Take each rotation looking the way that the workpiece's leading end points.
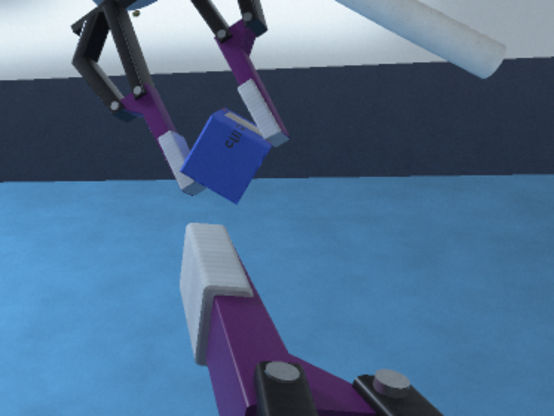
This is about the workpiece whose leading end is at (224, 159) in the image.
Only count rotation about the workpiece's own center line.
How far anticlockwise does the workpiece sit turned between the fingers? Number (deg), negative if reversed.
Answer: -28
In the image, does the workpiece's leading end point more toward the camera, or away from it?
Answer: Toward
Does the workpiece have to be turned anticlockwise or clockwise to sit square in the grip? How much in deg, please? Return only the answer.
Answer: Anticlockwise, 28°
